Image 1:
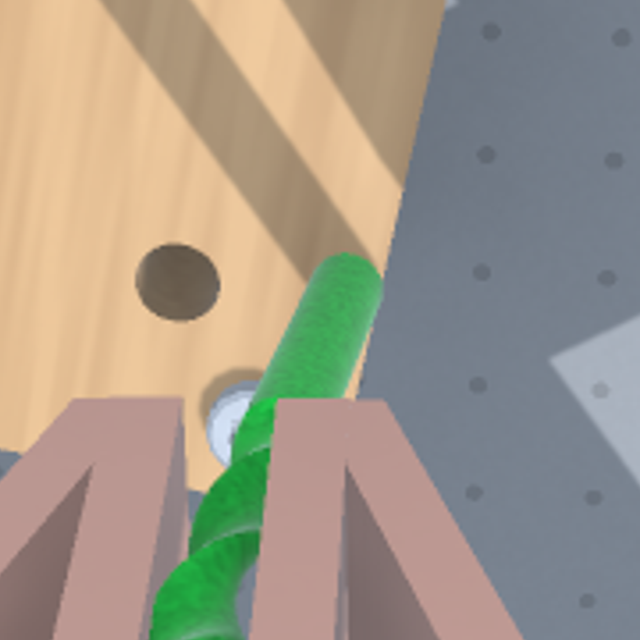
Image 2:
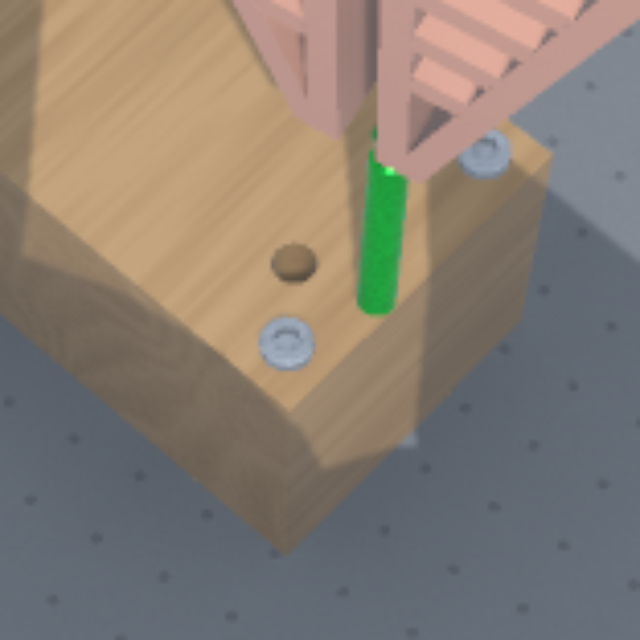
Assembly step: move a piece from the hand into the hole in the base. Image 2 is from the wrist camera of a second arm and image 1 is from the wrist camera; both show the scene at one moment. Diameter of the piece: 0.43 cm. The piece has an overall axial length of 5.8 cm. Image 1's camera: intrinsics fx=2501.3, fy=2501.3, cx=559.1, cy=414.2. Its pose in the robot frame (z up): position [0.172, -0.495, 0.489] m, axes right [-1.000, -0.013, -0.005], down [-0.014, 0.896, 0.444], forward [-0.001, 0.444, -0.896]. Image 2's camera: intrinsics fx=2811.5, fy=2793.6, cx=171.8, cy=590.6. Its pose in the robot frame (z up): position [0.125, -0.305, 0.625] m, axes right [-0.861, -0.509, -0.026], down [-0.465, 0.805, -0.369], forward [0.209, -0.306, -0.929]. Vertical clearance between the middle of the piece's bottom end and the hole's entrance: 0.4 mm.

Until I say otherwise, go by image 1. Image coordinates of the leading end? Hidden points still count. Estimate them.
(347, 286)
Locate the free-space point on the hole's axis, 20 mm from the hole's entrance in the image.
(123, 433)
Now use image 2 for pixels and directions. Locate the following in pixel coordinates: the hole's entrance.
(294, 263)
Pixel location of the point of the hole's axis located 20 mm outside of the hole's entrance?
(297, 171)
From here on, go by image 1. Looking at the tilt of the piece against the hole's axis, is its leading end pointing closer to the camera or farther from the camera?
Farther
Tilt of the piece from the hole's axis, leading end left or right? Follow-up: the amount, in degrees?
Right, 4°
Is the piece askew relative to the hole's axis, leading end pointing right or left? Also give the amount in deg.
Right, 4°
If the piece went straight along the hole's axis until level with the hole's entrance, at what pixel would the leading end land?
(348, 283)
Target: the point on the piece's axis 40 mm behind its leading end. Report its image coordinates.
(232, 549)
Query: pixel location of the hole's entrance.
(177, 282)
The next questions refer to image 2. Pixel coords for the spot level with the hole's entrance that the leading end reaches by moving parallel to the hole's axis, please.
(376, 303)
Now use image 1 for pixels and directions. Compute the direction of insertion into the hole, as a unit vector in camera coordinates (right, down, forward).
[0.00, -0.44, 0.90]
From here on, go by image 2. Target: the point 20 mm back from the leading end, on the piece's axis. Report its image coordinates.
(386, 192)
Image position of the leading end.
(376, 302)
